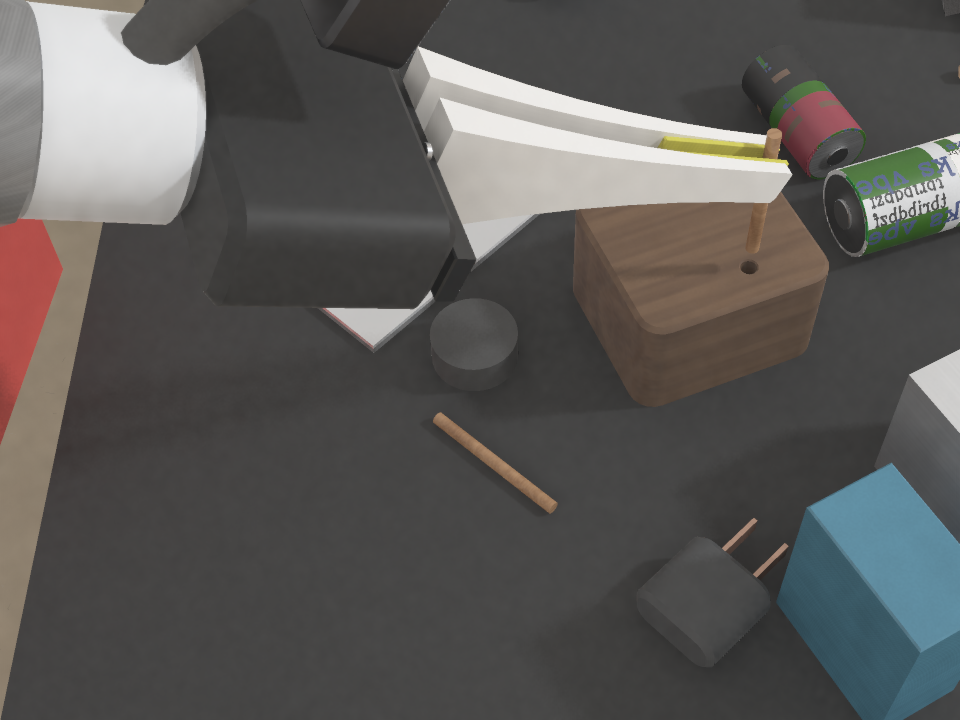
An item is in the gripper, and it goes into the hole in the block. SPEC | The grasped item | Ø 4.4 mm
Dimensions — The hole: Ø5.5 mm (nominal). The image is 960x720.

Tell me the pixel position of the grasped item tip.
(752, 248)
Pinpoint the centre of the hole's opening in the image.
(748, 266)
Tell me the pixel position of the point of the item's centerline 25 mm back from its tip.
(762, 197)
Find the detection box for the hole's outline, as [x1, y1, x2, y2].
[740, 260, 757, 273]
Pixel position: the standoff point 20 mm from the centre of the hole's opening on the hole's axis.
(756, 227)
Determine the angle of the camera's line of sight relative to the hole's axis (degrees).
39
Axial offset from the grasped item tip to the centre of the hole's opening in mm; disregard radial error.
9.4 mm
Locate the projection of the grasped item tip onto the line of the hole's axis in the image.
(752, 248)
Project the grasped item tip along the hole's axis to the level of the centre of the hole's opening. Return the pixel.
(748, 266)
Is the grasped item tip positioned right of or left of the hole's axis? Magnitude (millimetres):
0.1 mm left
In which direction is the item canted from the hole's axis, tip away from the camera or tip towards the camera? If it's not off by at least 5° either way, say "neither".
neither
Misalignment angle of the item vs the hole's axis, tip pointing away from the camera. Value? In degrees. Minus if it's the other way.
0
